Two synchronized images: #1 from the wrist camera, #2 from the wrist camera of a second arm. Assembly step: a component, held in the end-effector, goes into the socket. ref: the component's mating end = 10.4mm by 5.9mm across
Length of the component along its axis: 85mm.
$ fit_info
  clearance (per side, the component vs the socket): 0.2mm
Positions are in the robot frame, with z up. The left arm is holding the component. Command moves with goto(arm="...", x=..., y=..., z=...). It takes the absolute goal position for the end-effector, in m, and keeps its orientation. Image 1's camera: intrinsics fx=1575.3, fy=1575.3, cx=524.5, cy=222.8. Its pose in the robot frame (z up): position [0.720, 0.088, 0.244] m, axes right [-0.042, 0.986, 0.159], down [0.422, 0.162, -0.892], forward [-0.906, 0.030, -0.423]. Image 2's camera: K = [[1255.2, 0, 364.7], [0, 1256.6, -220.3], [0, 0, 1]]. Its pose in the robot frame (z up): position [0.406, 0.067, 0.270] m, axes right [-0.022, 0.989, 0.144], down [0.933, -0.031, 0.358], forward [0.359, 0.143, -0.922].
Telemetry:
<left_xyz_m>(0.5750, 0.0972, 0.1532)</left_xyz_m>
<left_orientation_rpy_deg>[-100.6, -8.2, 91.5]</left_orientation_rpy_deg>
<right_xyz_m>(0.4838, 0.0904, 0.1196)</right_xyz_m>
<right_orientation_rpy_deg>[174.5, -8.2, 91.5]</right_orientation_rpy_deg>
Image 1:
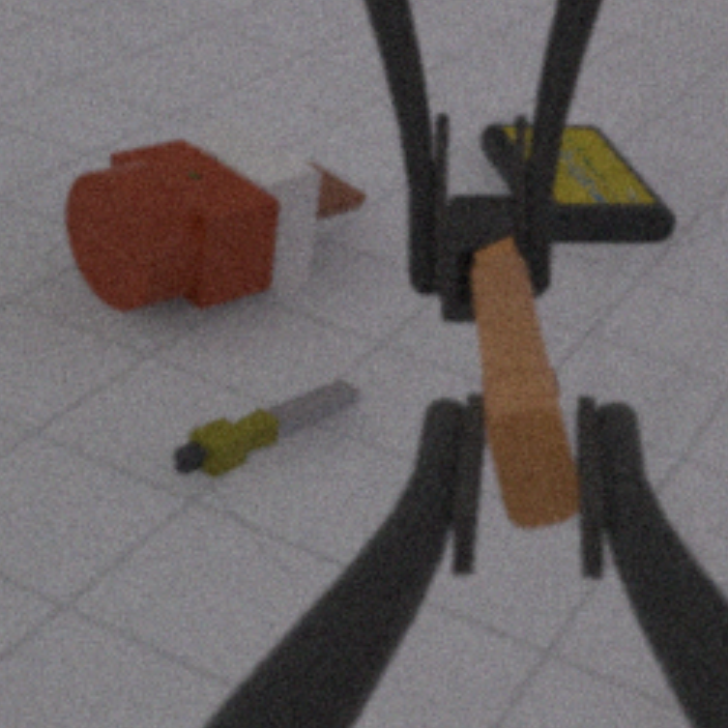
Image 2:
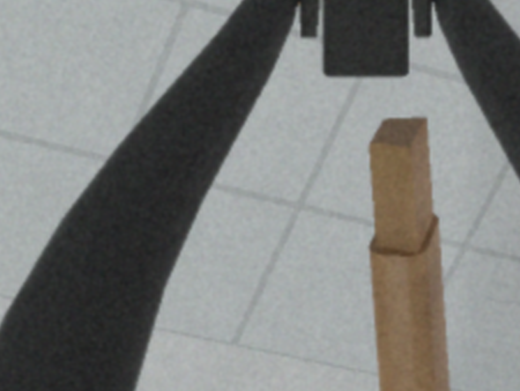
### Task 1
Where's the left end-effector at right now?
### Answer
(0.5750, 0.0972, 0.1532)
